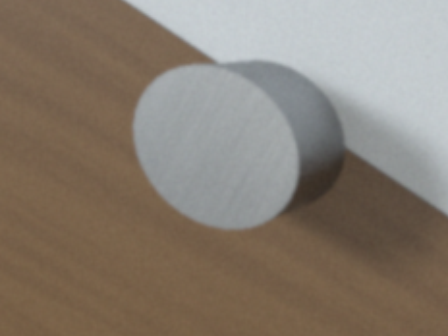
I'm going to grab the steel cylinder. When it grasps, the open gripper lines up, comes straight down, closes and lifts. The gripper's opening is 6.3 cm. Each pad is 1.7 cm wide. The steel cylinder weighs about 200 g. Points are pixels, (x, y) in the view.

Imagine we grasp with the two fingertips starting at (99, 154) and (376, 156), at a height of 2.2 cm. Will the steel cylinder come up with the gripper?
Yes.
